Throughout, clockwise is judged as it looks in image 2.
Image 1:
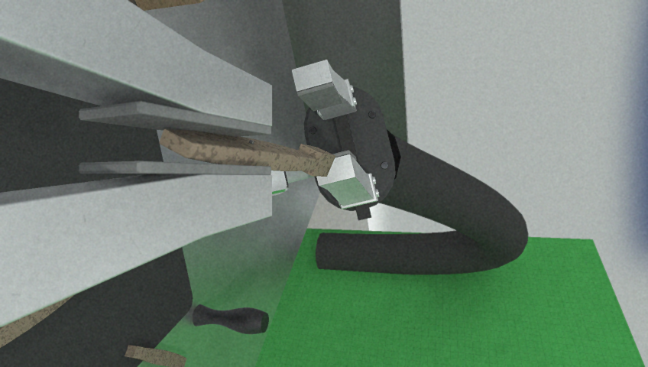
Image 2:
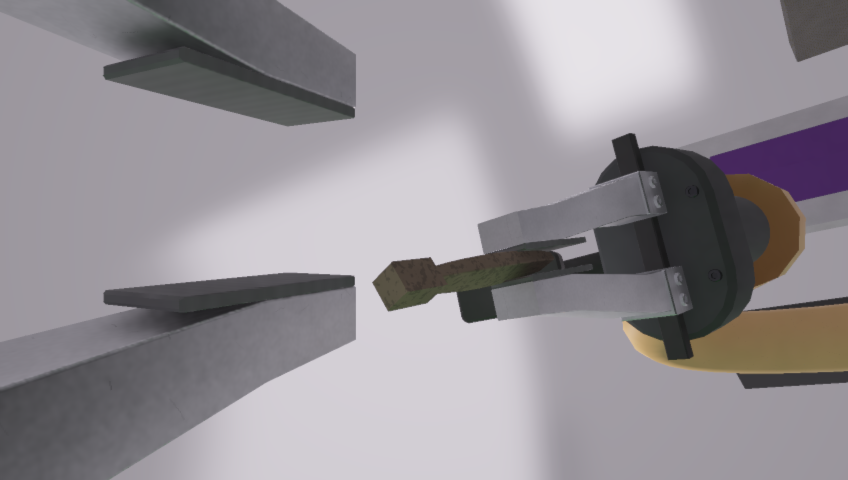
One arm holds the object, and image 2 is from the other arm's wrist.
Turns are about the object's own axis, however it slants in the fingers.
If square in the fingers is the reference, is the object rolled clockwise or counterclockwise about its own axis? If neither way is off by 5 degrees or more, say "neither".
Counterclockwise
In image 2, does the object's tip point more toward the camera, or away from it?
Toward
